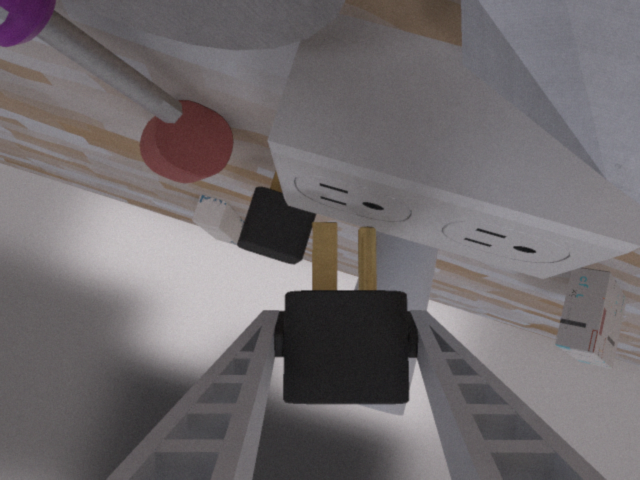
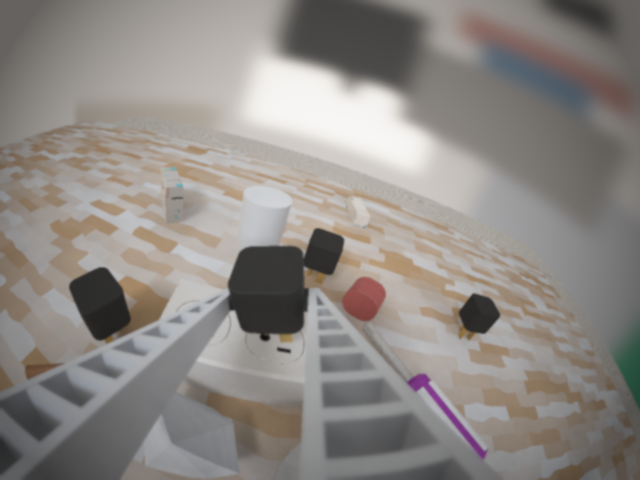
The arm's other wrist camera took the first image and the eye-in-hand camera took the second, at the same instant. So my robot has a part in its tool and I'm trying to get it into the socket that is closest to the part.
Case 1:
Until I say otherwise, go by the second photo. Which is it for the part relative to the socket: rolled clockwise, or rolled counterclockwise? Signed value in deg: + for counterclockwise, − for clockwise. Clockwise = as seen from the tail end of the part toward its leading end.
0
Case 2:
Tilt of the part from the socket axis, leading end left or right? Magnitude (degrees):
right, 16°
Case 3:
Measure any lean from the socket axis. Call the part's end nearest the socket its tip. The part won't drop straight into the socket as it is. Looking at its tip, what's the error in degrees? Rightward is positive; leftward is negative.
+16°
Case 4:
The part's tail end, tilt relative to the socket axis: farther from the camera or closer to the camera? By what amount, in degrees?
closer, 3°
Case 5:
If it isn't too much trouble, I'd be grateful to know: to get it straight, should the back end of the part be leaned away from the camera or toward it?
Away
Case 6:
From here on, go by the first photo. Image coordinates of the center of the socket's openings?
[351, 200]
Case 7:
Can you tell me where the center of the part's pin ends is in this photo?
[344, 227]
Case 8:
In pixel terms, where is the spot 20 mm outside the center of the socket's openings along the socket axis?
[330, 271]
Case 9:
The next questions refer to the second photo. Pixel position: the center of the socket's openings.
[275, 339]
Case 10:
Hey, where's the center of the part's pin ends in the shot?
[277, 331]
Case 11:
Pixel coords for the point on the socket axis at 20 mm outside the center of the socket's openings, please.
[282, 316]
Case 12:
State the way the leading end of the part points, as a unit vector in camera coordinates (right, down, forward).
[0.01, 0.85, 0.53]
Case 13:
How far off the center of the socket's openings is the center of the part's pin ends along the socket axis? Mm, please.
8.0 mm
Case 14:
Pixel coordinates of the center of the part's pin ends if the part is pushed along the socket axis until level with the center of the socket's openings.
[274, 340]
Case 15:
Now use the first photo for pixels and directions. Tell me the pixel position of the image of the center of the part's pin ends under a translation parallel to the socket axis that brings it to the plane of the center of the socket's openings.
[353, 199]
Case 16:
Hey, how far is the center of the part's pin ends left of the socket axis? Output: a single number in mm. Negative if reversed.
-0.2
